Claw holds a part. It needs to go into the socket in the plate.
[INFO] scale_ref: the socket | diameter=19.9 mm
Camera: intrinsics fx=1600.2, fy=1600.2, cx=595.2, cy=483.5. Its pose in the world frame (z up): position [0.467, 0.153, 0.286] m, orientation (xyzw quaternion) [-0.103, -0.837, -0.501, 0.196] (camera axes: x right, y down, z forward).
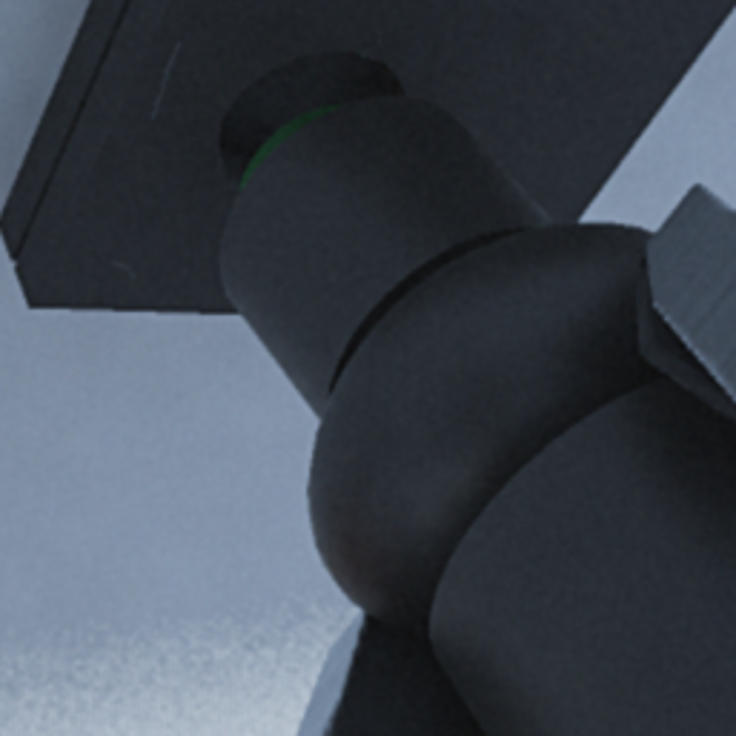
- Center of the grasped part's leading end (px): x=321, y=183
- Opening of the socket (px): x=313, y=128
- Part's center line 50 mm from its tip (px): x=600, y=516
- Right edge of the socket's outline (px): x=399, y=87
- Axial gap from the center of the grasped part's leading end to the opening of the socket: 0.64 cm
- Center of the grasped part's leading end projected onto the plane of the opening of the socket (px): x=298, y=138
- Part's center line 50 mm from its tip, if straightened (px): x=523, y=588
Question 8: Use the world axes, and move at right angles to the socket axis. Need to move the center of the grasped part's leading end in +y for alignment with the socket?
No
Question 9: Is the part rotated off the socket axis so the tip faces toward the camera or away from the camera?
Away
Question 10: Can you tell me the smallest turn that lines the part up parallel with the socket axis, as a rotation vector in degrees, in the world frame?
[-7, 9, 0]
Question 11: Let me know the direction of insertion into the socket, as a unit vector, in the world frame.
[0.00, 0.00, -1.00]
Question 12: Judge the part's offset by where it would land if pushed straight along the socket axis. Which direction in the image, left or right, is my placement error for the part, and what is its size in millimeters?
Left, 1.8 mm
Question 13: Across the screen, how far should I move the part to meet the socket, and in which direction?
1.8 mm to the right
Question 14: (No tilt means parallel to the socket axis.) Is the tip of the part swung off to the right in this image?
No.
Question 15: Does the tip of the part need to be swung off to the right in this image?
Yes.
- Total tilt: 11°
